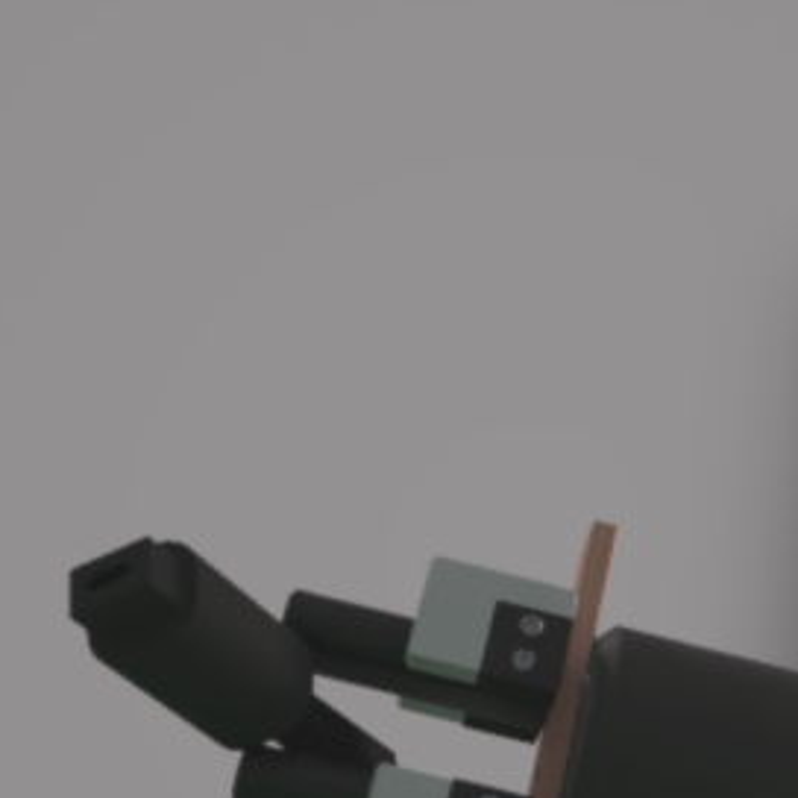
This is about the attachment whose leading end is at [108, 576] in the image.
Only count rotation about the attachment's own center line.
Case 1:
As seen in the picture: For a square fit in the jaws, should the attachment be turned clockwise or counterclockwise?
clockwise
